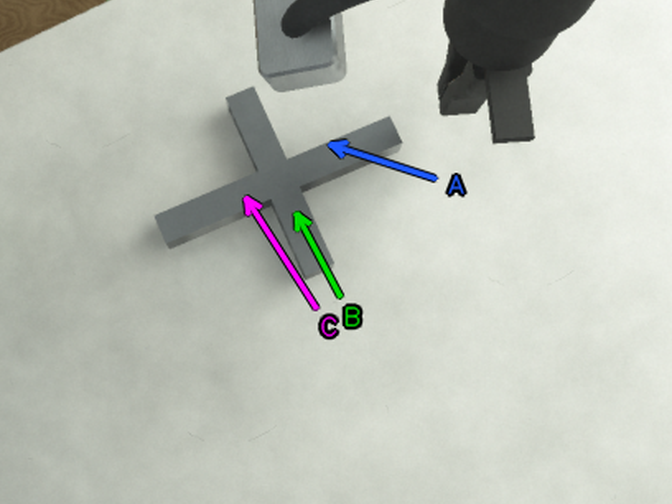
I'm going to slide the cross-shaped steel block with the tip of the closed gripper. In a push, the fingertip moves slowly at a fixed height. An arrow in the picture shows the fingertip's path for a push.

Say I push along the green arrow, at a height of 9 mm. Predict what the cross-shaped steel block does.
It slides along with almost no turn.

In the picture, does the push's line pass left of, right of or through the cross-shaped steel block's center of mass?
Through it

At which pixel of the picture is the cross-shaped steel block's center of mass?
(279, 182)

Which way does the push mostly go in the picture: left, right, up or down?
up

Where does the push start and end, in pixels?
From (340, 296) to (297, 214)
